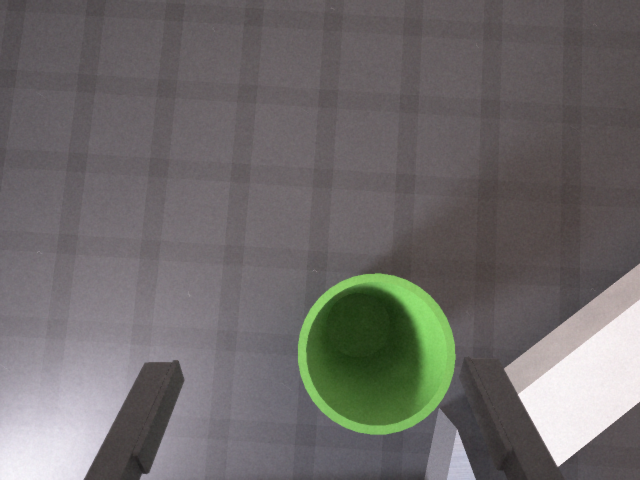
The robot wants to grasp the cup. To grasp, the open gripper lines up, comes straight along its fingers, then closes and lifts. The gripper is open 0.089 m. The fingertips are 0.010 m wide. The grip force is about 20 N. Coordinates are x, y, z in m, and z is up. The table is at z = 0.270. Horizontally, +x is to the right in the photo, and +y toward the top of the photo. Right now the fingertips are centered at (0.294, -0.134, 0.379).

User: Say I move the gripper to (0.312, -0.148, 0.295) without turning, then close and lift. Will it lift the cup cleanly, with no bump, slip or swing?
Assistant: Yes

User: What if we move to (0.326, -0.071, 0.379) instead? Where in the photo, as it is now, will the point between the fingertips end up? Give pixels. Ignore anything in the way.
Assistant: (417, 172)

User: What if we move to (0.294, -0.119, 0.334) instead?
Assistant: (320, 304)
